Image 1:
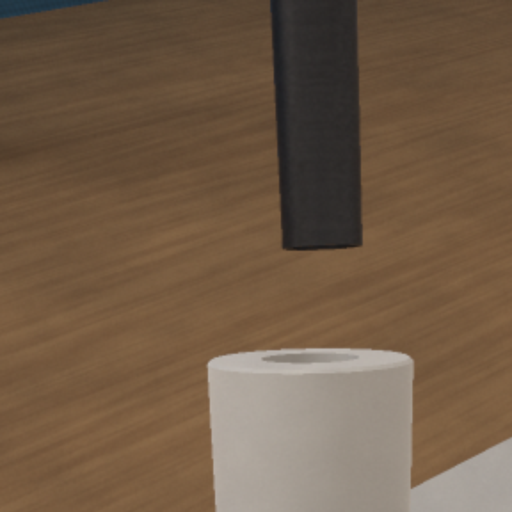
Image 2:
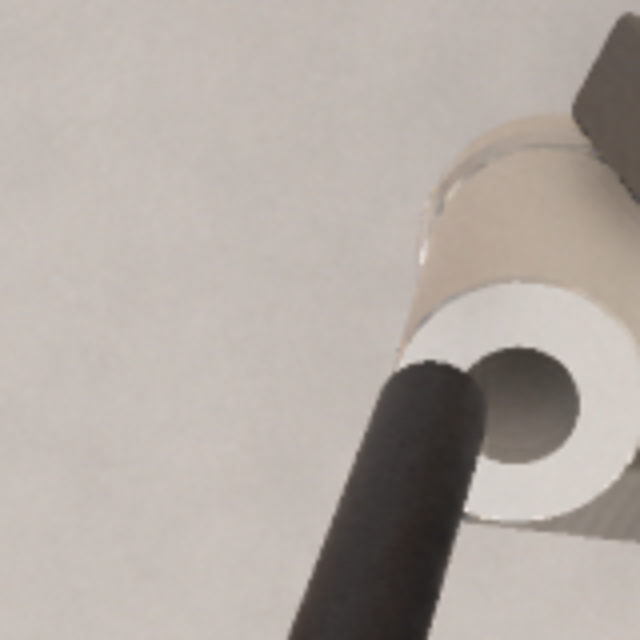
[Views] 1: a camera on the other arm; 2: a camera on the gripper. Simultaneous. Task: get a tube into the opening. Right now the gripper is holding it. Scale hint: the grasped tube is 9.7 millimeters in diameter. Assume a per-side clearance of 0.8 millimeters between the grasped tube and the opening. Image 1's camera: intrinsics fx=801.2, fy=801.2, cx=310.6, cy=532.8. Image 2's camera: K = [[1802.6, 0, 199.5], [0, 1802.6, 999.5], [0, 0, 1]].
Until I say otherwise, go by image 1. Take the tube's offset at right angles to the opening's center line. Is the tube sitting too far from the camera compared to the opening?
Yes
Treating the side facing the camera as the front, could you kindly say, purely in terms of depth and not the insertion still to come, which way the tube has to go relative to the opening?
Toward the front
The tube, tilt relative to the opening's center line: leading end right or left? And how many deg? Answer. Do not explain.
1° right
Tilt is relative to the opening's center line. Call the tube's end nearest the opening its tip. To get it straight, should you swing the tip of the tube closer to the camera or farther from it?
farther
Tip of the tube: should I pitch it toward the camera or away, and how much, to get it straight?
Away, 2°
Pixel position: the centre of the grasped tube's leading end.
x=322, y=247
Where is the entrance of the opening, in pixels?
x=310, y=357
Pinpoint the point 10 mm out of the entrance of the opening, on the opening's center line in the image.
x=308, y=266
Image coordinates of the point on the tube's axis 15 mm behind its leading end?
x=317, y=109
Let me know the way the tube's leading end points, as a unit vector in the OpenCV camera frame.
[0.04, 0.96, 0.28]
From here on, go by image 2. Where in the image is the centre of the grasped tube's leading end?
x=431, y=415
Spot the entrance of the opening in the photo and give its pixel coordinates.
x=516, y=407
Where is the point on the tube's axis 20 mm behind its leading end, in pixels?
x=392, y=536
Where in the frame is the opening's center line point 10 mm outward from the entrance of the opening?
x=507, y=460
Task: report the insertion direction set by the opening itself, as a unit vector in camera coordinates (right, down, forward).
[0.20, -0.69, 0.69]
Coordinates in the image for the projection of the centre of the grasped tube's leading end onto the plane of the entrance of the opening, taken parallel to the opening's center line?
x=447, y=352
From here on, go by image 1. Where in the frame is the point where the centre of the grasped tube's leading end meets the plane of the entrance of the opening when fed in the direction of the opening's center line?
x=323, y=351
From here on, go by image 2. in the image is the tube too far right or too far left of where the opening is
too far left
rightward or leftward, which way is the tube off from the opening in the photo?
leftward
